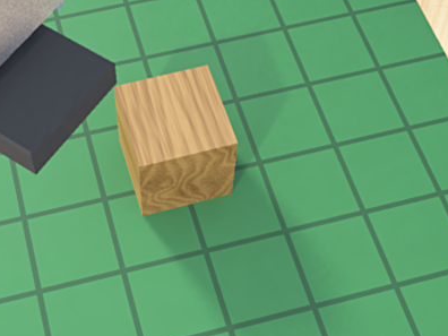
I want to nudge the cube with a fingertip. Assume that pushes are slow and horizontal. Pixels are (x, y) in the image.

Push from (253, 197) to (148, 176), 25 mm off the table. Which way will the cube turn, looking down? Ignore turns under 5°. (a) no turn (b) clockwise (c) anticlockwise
b
